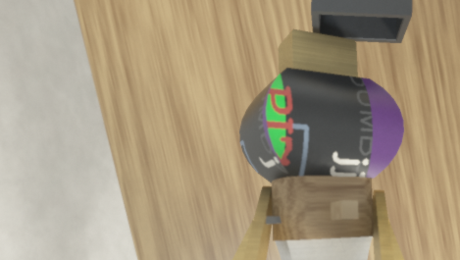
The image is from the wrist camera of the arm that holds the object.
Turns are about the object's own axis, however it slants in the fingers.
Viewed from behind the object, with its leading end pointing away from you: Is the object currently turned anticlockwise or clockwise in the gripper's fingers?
clockwise
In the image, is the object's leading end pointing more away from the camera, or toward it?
away
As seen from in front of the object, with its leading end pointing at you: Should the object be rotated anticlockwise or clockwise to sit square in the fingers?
clockwise
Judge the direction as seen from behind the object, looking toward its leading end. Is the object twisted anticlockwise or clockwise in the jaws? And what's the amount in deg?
26° clockwise
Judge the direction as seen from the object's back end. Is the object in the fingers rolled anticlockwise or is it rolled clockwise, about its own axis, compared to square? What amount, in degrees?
26° clockwise
